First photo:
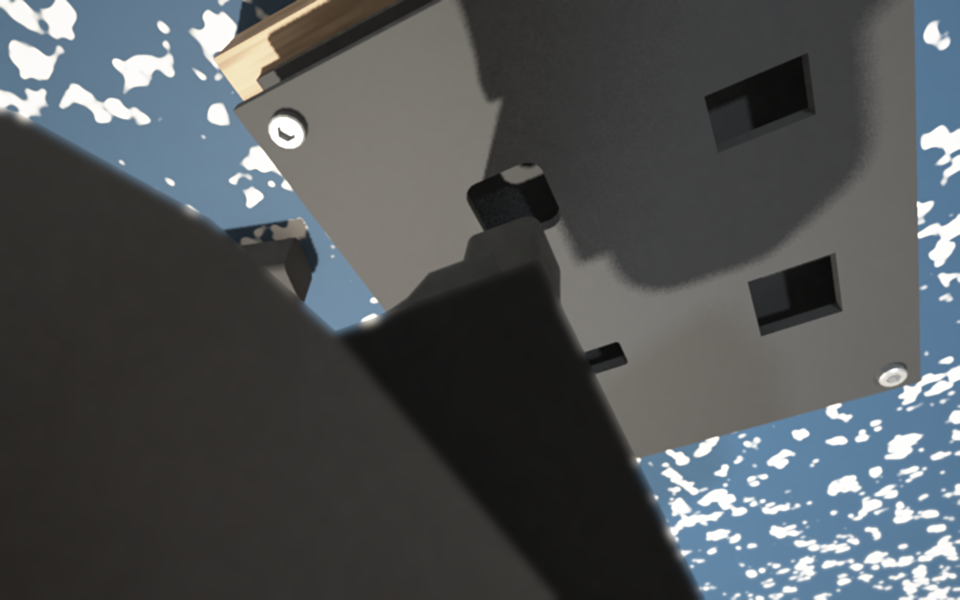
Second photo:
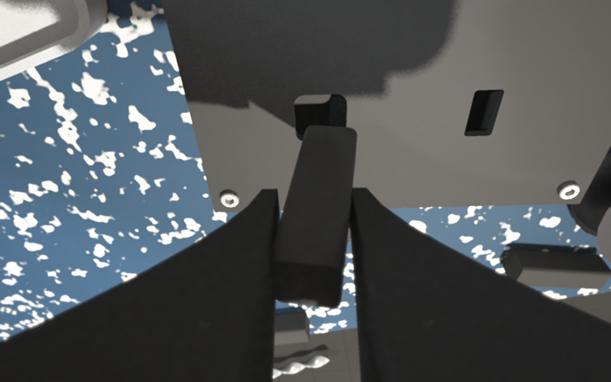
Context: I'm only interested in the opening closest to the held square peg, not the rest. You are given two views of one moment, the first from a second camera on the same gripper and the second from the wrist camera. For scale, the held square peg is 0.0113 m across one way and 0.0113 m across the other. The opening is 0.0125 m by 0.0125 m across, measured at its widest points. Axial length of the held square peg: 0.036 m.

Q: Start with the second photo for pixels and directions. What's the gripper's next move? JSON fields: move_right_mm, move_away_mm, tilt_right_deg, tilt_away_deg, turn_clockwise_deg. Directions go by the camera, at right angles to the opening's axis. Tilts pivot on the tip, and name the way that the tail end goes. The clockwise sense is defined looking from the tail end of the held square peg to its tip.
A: {"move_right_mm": -1.9, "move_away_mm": -1.6, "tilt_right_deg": 9, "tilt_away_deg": -3, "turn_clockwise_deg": -1}

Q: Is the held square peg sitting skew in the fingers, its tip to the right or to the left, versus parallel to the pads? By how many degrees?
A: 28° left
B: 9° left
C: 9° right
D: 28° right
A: C
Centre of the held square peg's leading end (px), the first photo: (514, 258)
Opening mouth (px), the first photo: (514, 206)
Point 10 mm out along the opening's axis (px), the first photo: (517, 242)
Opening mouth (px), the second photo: (320, 119)
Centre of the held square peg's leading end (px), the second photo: (330, 147)
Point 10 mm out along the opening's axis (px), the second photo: (321, 141)
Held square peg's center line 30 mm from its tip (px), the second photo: (310, 254)
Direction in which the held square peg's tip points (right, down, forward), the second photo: [0.16, -0.67, 0.73]
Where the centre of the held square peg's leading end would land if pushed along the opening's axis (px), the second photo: (328, 124)
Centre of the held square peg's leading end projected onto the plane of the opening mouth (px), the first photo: (510, 219)
